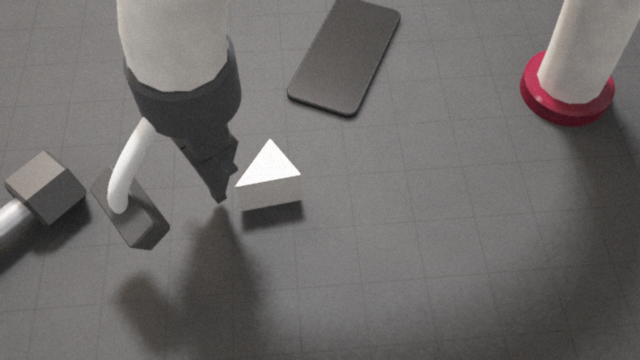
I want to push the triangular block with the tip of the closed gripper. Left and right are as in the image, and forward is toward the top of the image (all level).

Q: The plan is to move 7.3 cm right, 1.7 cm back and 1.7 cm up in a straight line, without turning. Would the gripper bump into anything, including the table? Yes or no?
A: Yes
